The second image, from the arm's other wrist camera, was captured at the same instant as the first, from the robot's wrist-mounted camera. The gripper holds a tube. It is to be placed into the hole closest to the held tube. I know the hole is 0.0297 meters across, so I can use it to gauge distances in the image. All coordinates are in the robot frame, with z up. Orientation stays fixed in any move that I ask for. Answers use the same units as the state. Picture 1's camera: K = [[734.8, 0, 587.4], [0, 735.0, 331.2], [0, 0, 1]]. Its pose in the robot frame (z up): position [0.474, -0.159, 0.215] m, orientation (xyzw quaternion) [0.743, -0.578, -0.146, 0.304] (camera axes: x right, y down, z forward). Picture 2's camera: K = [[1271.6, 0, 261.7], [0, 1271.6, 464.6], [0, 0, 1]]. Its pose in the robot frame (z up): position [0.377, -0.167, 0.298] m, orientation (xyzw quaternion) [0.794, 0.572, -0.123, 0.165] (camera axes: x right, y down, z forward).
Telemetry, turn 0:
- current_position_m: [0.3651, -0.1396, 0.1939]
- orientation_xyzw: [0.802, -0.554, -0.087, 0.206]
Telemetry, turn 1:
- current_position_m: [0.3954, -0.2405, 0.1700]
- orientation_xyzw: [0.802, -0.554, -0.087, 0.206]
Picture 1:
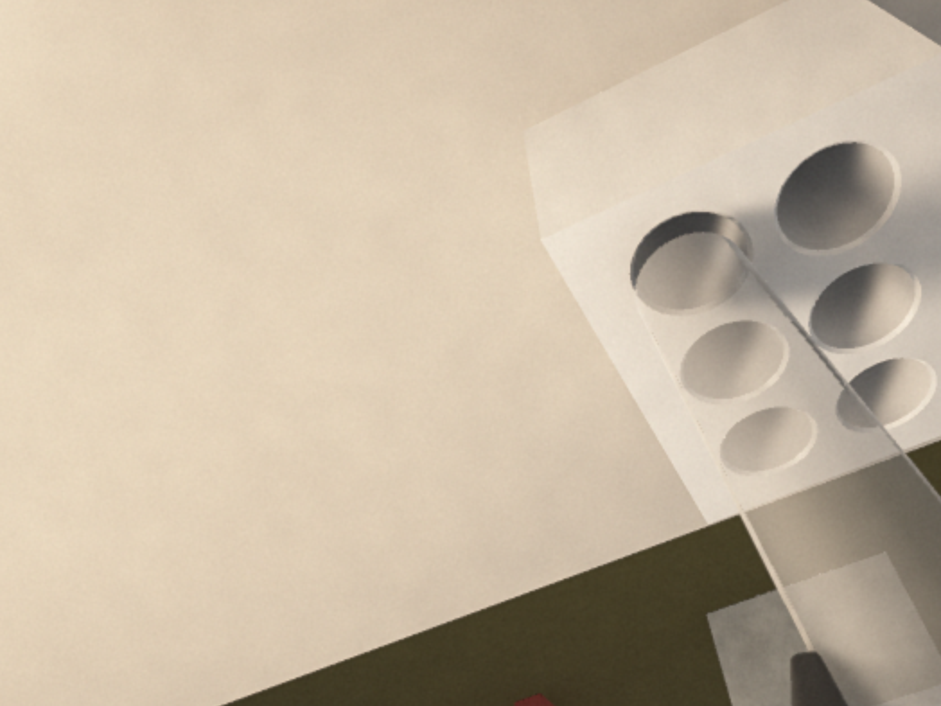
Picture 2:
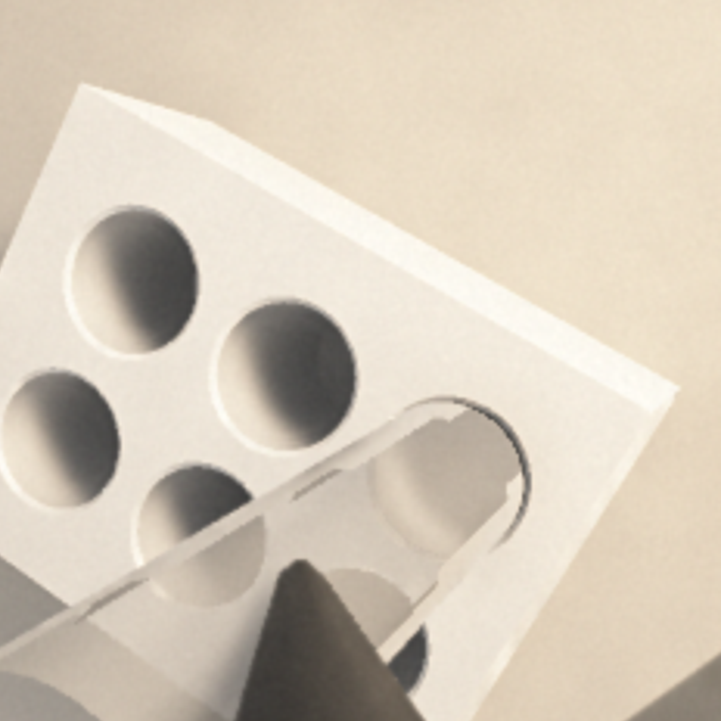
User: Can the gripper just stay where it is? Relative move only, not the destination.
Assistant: [0.0000, 0.0000, 0.0000]
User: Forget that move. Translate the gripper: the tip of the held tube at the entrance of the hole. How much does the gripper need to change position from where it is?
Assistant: [0.0007, -0.0022, -0.0077]
